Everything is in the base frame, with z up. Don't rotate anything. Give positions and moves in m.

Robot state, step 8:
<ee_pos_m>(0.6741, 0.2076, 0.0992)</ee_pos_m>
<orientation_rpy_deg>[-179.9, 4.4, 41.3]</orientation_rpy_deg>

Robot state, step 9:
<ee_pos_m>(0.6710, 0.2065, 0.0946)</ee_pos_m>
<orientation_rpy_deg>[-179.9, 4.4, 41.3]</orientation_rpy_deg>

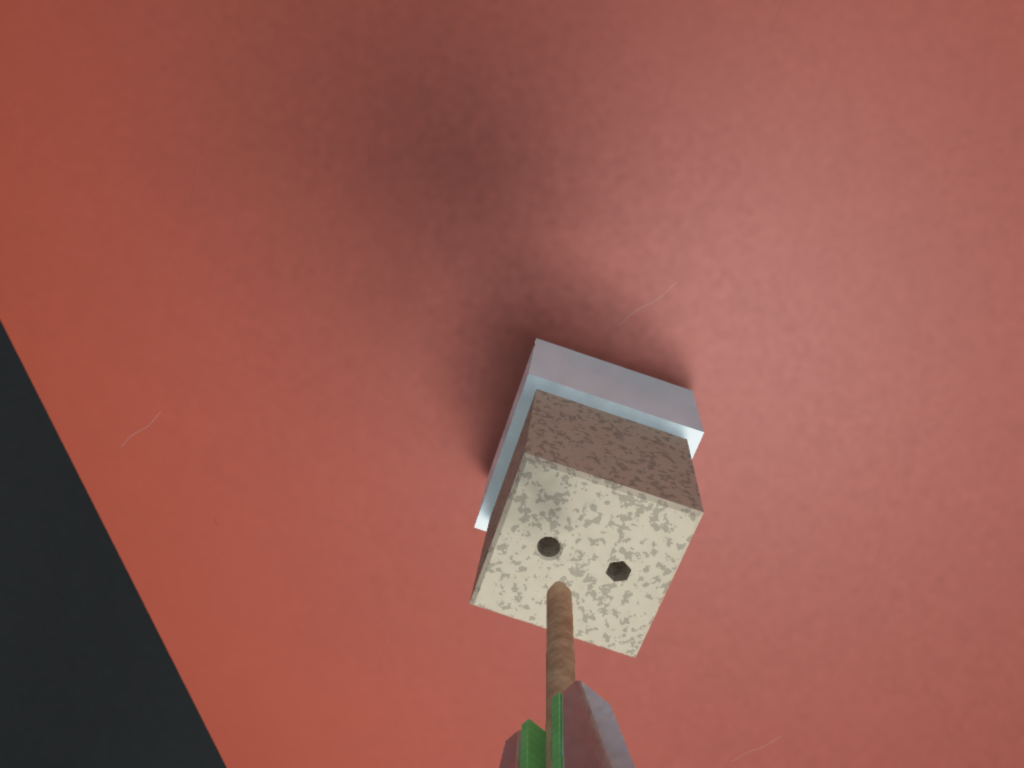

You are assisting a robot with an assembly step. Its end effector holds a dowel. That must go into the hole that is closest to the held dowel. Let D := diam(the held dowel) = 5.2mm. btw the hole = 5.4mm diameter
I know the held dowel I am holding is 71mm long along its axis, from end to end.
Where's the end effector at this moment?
(0.6710, 0.2065, 0.0946)
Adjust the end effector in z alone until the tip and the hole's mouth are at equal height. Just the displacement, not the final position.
(0.0000, 0.0000, -0.0173)
